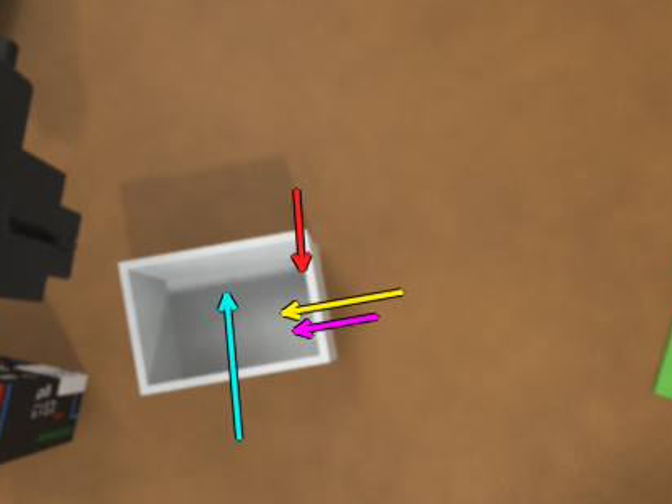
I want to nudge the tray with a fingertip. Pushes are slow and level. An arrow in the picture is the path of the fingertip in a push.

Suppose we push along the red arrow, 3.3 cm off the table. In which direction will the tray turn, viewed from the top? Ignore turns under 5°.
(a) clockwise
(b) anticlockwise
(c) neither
a
